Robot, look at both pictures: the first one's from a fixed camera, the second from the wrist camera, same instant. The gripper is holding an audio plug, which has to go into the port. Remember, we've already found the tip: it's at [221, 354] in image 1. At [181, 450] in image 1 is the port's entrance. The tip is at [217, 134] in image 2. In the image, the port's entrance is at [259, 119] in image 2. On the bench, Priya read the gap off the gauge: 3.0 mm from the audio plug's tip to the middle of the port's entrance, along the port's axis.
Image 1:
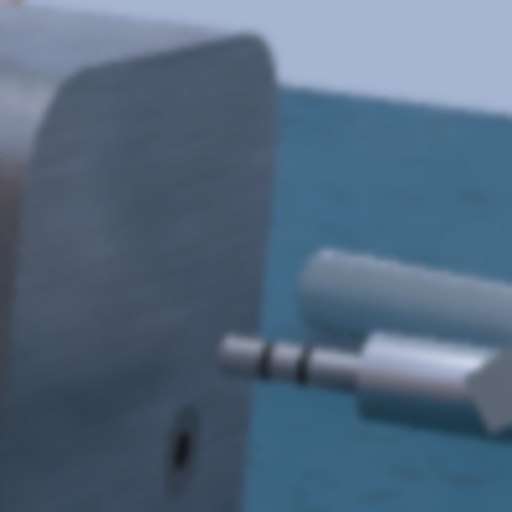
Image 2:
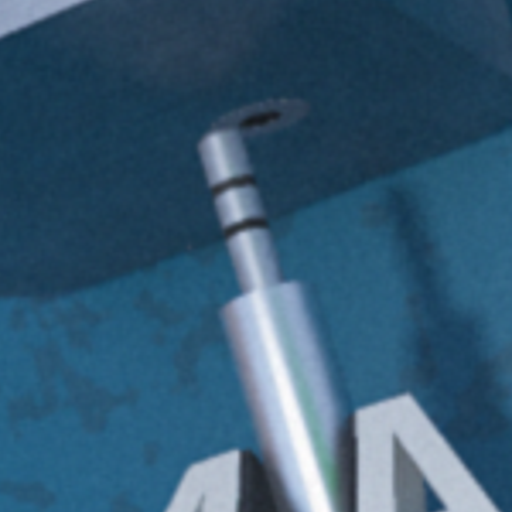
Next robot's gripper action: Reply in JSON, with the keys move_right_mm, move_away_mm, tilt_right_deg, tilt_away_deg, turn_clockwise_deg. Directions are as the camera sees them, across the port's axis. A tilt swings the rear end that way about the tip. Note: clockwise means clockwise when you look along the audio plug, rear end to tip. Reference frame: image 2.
{"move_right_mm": 3.6, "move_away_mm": 8.7, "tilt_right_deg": -2, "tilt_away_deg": 1, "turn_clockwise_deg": 0}

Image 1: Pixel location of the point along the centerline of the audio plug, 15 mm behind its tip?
[380, 378]

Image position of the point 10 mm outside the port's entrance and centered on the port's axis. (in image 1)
[285, 468]

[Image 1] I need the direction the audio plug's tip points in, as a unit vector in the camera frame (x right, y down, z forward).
[-0.93, -0.17, 0.32]

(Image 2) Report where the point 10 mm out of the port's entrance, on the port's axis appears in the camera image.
[290, 231]

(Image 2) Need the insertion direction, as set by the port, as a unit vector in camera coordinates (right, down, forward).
[-0.27, -0.94, 0.22]

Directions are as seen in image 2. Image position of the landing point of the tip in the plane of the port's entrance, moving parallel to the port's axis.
[208, 100]

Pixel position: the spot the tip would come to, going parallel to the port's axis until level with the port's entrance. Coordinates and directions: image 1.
[190, 349]

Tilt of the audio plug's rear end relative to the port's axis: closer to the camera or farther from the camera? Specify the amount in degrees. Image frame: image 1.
2° farther
